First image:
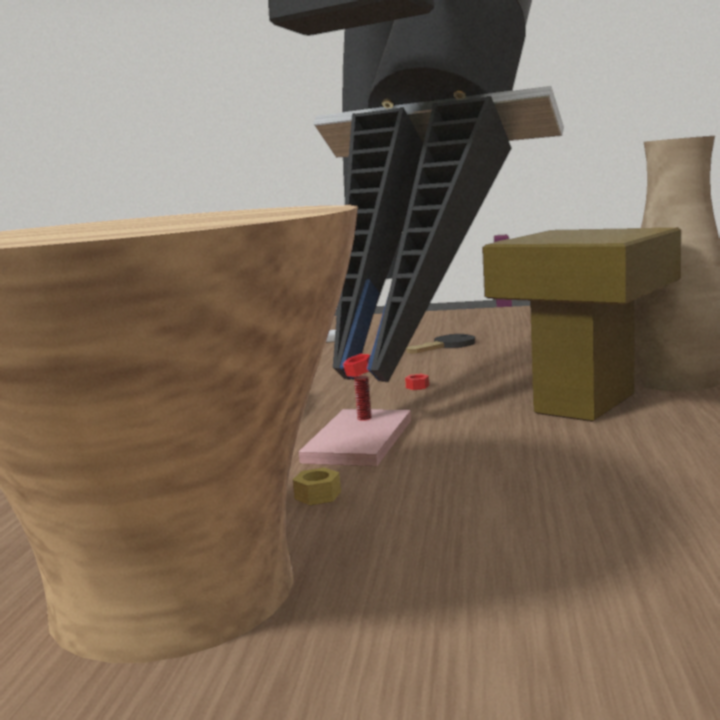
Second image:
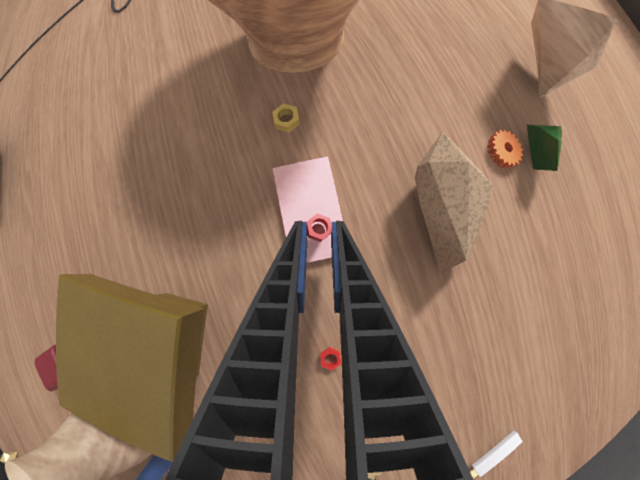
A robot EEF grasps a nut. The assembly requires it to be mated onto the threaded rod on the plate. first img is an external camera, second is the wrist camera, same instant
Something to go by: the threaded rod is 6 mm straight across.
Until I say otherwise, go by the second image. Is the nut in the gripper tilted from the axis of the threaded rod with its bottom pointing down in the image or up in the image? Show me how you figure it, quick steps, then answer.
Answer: Bottom at (318, 229)
10 mm back along its center line: (322, 222)
If it were straight, that would be at (317, 226)
The difference has a component of 4.0 px up in the image
At about 2.6 px/mm, that's 4.0 / 2.6 = 1.5 mm
Its rear end leans asin(1.5 / 10) = 9° that way, so its bottom points down in the image
Final answer: Down

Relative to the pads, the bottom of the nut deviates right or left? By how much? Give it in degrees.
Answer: Left, 9°

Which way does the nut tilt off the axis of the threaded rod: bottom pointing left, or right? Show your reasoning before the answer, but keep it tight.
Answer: Bottom at (318, 229)
10 mm back along its center line: (322, 222)
If it were straight, that would be at (317, 226)
The difference has a component of 4.3 px right
At about 2.62 px/mm, that's 4.3 / 2.62 = 1.6 mm
Its rear end leans asin(1.6 / 10) = 9° that way, so its bottom points left
Final answer: Left
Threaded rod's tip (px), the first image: (361, 377)
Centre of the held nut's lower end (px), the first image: (360, 371)
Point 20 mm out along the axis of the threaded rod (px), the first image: (357, 326)
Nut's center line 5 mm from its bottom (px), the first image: (356, 359)
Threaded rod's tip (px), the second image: (318, 230)
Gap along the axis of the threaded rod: 2.3 mm
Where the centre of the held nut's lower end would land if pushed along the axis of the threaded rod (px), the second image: (318, 230)
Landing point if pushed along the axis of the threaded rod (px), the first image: (361, 377)

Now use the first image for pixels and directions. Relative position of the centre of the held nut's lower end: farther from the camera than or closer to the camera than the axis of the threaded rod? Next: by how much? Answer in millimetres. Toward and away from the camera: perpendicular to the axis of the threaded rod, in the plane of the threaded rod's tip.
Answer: 0.0 mm

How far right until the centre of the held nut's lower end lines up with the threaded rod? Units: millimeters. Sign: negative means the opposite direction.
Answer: 0.0
